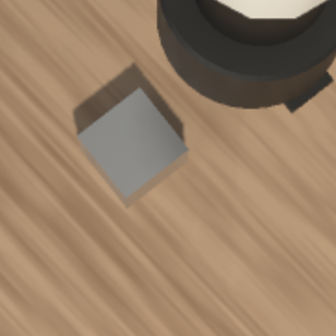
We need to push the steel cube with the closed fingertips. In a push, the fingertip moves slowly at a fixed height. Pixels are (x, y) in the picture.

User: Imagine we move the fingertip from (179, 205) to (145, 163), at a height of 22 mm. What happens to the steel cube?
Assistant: It slides along with almost no turn.
